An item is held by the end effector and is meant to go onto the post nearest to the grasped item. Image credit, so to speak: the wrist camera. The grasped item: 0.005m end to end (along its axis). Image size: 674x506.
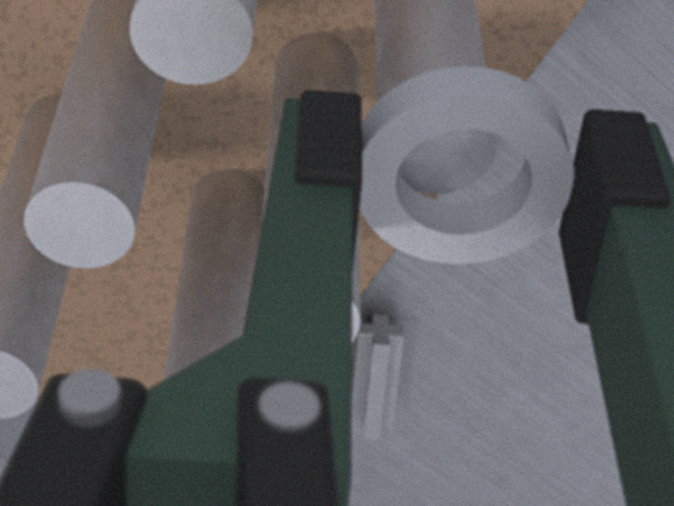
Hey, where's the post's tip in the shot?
[437, 147]
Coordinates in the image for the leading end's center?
[459, 152]
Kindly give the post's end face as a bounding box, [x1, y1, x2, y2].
[379, 99, 496, 193]
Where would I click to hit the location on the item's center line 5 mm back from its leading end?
[463, 181]
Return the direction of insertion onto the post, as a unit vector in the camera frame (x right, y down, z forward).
[0.04, -0.58, 0.82]
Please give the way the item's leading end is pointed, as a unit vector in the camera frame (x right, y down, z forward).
[0.04, -0.60, 0.80]
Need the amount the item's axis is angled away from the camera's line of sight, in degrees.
38
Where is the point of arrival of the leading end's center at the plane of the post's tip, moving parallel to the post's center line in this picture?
[459, 149]
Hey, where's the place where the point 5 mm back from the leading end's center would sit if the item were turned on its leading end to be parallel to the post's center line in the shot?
[462, 180]
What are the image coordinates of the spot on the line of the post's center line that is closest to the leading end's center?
[437, 150]
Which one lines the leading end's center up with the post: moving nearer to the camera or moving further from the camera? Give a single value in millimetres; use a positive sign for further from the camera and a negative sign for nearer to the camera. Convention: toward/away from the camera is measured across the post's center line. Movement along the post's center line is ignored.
-1
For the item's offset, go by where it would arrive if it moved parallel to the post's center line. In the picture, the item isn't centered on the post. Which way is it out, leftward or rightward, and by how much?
Rightward, 2 mm
